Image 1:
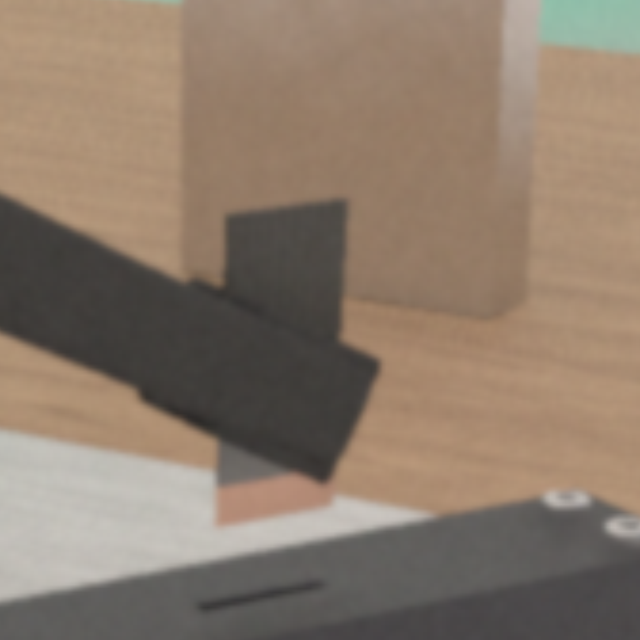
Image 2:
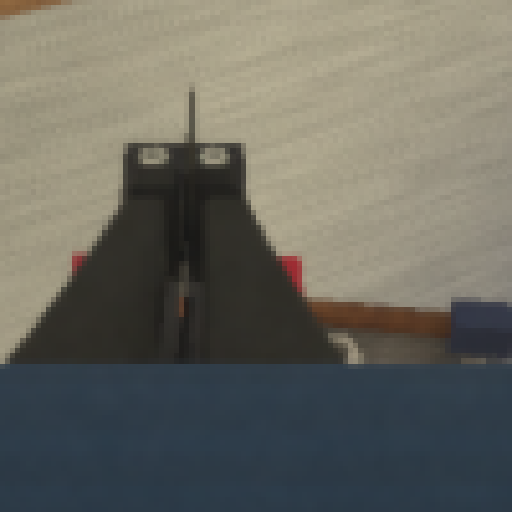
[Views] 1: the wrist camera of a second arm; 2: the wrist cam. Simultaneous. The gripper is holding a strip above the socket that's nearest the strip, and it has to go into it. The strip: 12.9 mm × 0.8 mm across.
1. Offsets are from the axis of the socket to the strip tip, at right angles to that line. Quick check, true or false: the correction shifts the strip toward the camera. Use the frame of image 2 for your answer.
True

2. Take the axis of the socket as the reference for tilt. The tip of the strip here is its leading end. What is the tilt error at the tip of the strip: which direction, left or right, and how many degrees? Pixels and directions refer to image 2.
Left, 3°

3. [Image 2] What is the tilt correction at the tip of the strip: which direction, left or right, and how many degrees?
Right, 3°

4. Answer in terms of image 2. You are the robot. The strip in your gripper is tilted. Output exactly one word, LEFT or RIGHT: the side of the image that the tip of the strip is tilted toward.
LEFT
